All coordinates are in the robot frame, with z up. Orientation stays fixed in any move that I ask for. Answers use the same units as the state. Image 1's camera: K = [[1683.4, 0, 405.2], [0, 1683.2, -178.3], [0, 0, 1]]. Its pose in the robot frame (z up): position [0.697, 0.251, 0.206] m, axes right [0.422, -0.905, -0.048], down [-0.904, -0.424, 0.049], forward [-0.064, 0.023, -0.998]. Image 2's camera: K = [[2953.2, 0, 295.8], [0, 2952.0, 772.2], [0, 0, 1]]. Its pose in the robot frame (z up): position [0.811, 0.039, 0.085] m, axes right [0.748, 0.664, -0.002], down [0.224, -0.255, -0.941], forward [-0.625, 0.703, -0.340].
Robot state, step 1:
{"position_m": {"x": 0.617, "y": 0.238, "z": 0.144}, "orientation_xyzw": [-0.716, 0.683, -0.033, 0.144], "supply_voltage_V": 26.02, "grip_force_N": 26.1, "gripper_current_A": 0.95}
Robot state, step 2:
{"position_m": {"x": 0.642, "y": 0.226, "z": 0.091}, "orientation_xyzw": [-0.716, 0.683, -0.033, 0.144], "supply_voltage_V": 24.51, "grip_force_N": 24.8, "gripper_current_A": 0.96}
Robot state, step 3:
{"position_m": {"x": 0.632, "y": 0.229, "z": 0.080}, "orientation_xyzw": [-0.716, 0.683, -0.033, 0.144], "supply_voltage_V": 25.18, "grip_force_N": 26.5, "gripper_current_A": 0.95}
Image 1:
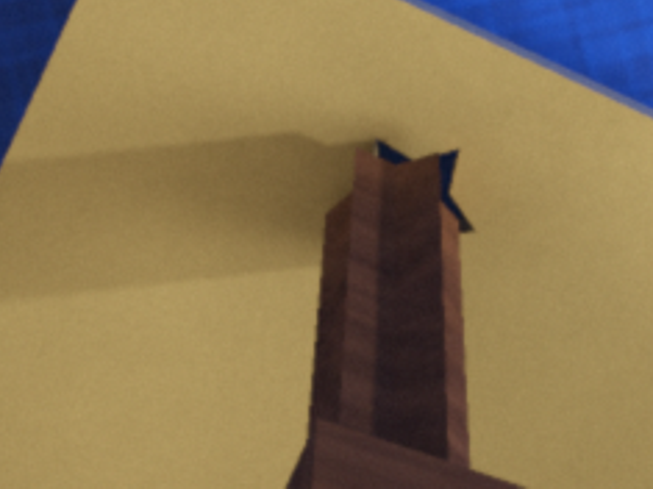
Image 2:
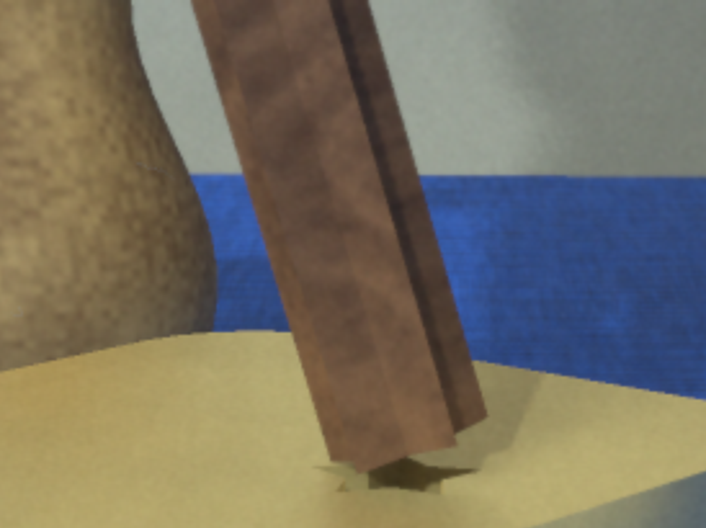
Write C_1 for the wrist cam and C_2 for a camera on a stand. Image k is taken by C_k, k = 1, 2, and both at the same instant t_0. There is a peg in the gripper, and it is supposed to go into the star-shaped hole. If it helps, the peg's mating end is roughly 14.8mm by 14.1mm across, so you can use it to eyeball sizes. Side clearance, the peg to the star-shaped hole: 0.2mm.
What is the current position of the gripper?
{"x": 0.632, "y": 0.229, "z": 0.080}
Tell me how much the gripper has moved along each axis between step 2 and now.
{"x": -0.010, "y": 0.003, "z": -0.011}
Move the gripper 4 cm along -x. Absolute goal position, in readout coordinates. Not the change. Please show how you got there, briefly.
Now at {"x": 0.632, "y": 0.229, "z": 0.080}
Move by {"x": -0.040, "y": 0.000, "z": 0.000}
x: 0.632 - 0.040 = 0.592
y: 0.229 + 0.000 = 0.229
z: 0.080 + 0.000 = 0.080
Final answer: {"x": 0.592, "y": 0.229, "z": 0.080}
